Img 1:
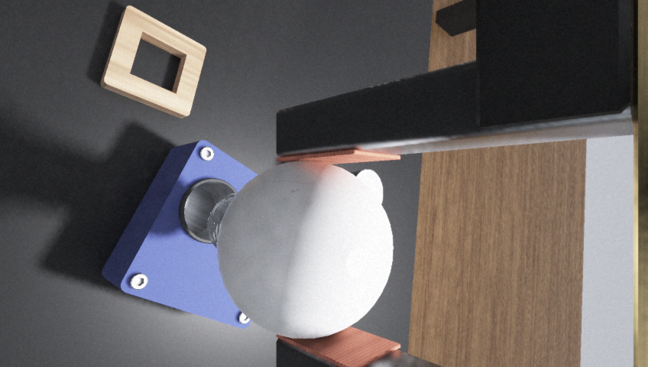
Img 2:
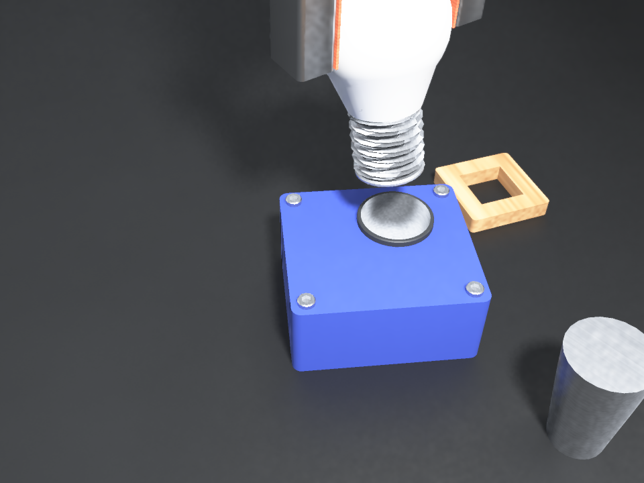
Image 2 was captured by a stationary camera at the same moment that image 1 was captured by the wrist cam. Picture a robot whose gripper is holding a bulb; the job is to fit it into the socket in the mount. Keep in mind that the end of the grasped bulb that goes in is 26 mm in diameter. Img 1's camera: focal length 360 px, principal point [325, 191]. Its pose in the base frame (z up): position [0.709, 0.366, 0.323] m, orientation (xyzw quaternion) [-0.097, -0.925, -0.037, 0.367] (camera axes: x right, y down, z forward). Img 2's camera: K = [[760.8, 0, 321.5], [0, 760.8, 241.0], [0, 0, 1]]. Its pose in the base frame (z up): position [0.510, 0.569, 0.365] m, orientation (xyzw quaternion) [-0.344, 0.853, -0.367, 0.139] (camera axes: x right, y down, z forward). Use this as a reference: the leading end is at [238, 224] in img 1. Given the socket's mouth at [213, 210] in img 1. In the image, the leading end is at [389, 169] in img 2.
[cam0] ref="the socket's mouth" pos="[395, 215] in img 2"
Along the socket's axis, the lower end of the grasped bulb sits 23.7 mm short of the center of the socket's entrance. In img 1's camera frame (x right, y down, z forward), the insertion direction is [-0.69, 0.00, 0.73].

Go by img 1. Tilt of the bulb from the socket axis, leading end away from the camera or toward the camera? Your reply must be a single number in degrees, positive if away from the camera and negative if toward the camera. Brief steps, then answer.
If it were straight, the bulb would be seen about 30° from end-on
It's seen about 20° from end-on
Its tail end leans 30 - 20 = 10° toward the camera, so its leading end points away from the camera
So: 10

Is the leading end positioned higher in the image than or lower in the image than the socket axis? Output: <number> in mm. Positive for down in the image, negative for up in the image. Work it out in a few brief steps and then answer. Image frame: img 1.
Leading end at [238, 224], socket at [213, 210]
Gap along the axis ≈ 23.7 mm
Pushed straight in, it lands at [211, 221]
Its miss has a component of 10.3 px down in the image
Scale that way ≈ 2.23 px/mm
Offset = 10.3 / 2.23 = 4.6 mm
So: 4.6

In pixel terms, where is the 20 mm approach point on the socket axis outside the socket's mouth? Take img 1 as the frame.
[236, 212]

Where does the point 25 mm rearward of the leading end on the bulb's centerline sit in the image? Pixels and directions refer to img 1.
[262, 232]

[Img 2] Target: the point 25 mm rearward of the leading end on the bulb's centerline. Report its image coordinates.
[384, 106]

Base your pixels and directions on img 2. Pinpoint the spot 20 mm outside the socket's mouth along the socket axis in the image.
[400, 174]

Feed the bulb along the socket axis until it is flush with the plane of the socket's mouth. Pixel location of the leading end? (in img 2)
[384, 218]
